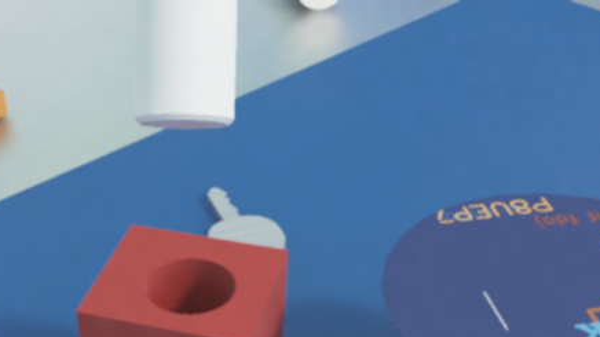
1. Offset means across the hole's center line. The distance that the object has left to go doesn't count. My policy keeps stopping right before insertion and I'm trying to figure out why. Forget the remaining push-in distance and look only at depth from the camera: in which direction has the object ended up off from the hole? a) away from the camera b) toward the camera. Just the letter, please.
a
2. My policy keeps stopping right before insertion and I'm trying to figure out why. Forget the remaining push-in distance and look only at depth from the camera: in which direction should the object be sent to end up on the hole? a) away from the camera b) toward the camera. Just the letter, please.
b
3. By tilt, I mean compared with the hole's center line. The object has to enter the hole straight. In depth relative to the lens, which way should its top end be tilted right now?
Toward the lens
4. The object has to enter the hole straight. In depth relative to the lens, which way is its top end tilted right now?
Away from the lens
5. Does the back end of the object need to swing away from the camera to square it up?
No
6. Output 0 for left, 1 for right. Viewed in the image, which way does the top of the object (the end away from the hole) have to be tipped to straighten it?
0
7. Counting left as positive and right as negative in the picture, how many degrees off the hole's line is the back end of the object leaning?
-3°
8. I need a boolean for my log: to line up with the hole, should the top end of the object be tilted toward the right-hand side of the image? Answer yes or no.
no
